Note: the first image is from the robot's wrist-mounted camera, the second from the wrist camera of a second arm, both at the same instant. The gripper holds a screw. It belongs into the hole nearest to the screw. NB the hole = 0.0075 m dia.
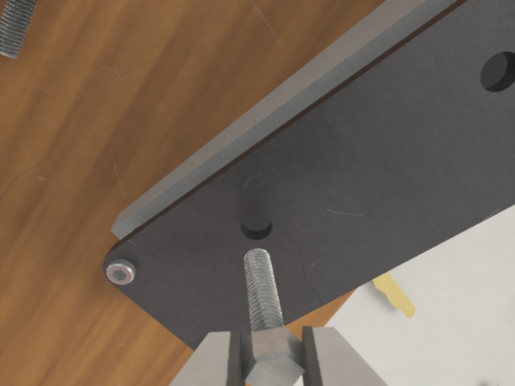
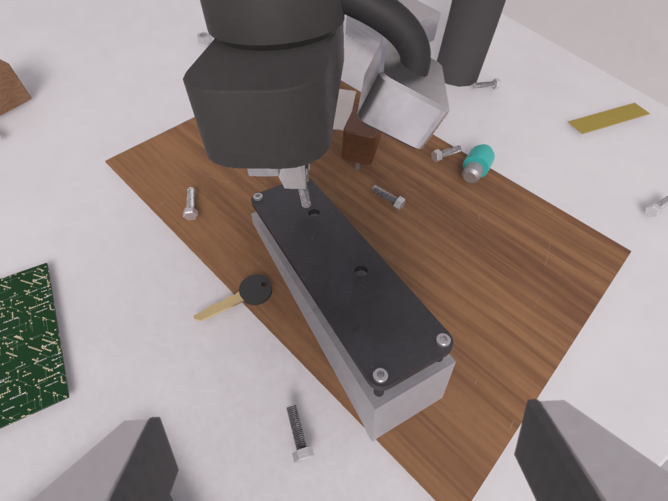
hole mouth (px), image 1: (256, 226)
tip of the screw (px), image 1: (256, 258)
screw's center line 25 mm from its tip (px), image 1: (272, 361)
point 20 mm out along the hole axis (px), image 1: (256, 286)
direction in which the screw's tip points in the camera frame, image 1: [-0.11, -0.49, 0.87]
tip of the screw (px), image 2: (306, 205)
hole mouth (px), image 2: (313, 212)
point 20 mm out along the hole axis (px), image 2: (311, 188)
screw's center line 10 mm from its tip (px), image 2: (304, 193)
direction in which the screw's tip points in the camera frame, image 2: [0.11, 0.62, 0.78]
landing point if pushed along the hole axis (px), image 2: (307, 212)
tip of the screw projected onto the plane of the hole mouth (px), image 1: (256, 241)
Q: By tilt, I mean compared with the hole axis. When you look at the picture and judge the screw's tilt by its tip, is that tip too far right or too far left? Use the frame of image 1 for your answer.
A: The tip is too far left.
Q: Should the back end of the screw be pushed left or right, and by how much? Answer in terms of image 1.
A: Left, 6°
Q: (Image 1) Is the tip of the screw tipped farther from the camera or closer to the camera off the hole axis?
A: closer
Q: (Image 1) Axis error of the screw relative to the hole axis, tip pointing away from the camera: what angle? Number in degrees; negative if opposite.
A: -3
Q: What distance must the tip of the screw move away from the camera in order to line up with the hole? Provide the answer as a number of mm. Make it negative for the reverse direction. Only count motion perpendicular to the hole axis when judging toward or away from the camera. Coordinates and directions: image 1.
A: -4.2
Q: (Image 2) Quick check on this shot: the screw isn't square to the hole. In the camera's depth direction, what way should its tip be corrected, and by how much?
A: Toward the camera, 5°
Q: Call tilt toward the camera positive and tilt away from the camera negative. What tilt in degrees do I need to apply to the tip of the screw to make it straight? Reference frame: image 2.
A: +5°
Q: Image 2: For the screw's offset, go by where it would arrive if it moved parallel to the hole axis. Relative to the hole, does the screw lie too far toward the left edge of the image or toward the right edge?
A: It lies too far toward the left edge.
